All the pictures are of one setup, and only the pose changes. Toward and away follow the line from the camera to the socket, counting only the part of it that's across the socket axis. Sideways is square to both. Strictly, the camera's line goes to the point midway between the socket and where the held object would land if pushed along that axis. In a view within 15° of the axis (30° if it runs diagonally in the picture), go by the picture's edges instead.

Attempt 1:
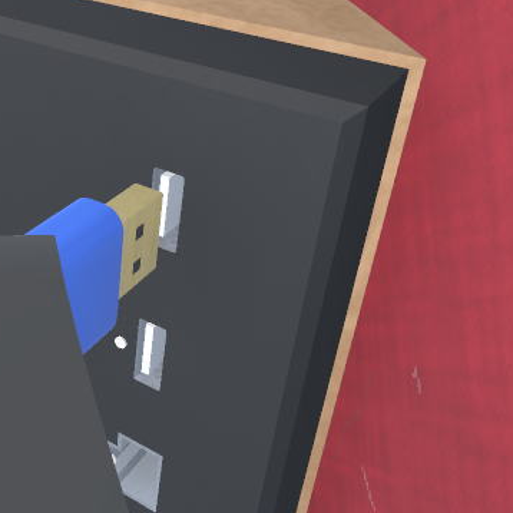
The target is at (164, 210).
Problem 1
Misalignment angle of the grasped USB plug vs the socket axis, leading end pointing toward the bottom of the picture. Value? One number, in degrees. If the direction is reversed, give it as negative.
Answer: 0.0

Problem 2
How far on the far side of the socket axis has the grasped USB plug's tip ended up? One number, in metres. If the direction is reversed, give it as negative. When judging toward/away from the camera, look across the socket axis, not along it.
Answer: 0.0000

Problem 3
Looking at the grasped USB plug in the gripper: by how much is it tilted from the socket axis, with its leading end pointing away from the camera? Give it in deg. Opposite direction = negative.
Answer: 0.0

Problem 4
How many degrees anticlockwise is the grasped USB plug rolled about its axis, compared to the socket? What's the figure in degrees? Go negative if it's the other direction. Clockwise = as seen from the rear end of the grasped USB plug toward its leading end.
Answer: 0.0

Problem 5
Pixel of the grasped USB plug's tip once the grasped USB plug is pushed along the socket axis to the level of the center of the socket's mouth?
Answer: (164, 210)

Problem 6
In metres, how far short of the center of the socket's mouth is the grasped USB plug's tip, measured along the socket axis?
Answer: 0.0051 m

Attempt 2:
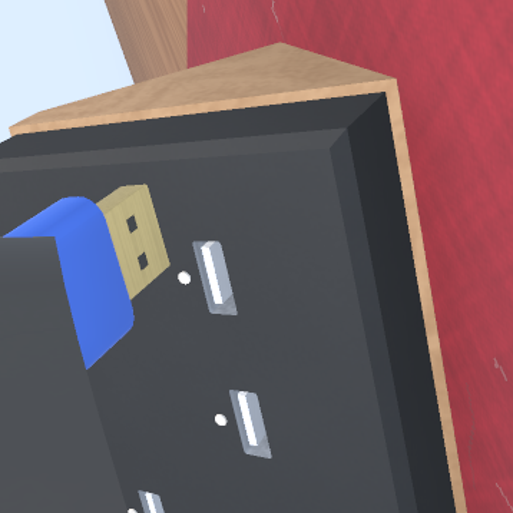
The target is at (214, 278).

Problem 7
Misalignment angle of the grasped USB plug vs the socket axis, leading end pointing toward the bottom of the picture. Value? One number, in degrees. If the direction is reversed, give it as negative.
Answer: 0.2

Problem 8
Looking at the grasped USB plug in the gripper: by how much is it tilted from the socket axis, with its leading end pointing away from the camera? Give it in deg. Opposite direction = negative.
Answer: 0.0

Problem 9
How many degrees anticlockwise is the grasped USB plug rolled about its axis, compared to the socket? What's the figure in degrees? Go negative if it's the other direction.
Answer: 1.8

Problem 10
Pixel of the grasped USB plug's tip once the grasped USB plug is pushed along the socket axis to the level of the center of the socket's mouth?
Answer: (191, 189)

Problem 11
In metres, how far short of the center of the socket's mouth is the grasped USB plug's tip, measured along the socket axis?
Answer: 0.0131 m

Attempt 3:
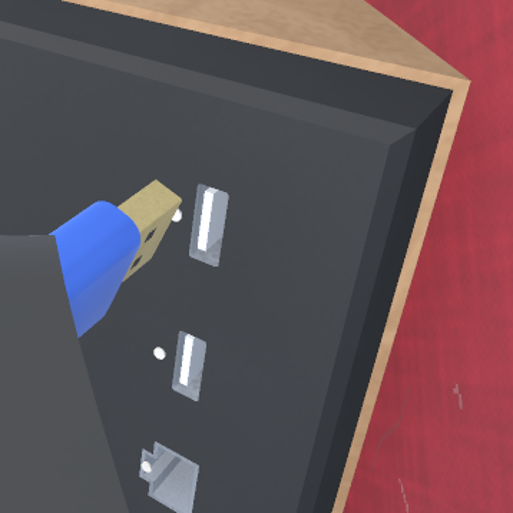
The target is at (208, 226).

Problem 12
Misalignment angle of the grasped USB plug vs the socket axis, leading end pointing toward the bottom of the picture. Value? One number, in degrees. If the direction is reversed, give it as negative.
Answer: -0.5

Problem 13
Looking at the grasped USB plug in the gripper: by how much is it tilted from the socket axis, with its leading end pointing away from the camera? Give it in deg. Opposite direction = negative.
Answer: -2.9

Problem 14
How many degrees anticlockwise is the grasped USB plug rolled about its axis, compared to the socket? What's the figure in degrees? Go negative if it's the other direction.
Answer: -19.7

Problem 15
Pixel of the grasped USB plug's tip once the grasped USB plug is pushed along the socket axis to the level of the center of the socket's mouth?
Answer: (190, 192)

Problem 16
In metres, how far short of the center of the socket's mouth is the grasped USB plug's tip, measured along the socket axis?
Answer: 0.0100 m

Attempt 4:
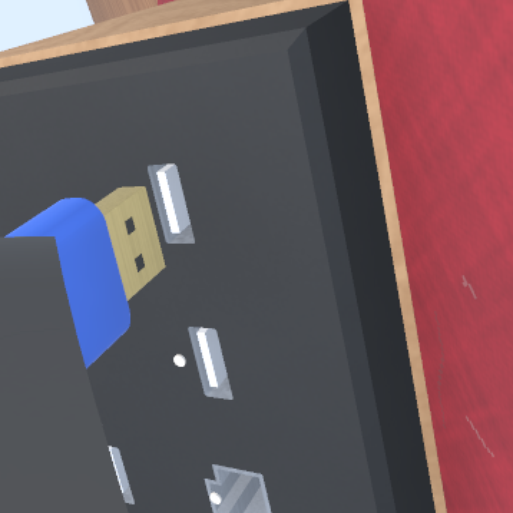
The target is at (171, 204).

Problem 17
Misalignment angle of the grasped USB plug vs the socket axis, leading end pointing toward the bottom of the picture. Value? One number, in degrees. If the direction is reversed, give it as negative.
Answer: 0.3

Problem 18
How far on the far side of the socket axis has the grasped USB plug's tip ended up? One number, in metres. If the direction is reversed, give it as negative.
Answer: 0.0001

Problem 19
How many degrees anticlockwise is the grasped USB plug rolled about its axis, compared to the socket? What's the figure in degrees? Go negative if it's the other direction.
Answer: 0.0

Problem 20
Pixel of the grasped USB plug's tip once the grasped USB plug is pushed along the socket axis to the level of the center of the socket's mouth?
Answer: (170, 204)

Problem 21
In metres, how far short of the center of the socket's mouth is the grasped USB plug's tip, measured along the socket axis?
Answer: 0.0079 m
